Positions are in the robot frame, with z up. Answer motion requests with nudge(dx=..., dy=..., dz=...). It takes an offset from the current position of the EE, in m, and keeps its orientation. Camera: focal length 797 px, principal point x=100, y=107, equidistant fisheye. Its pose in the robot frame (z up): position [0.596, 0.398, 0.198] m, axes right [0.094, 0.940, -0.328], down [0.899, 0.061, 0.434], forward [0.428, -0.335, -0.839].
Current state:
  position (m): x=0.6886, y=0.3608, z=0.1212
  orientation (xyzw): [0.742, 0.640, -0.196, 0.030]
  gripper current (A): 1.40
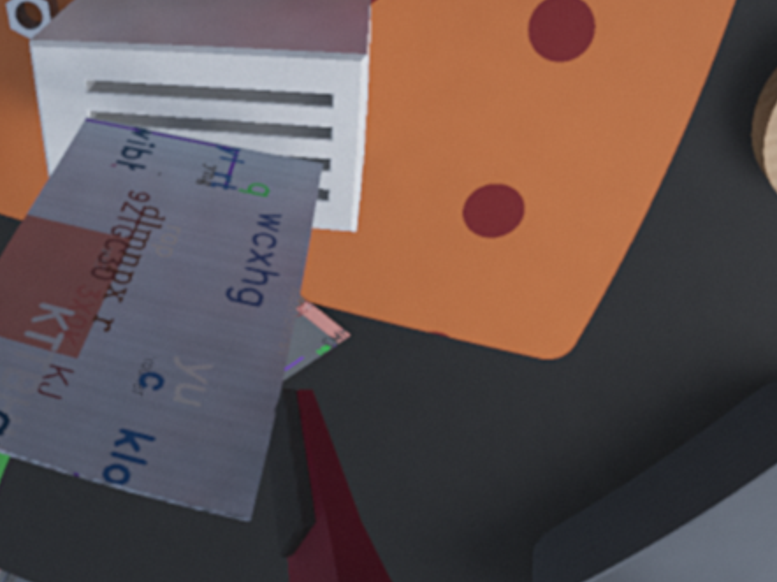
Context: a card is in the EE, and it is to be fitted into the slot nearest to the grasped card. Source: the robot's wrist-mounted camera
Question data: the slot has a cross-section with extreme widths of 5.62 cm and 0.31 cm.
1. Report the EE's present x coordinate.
0.6886
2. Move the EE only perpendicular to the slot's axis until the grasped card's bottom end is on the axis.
nudge(dx=-0.0016, dy=0.0000, dz=0.0000)
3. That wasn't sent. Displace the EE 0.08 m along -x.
nudge(dx=-0.0800, dy=0.0000, dz=0.0000)
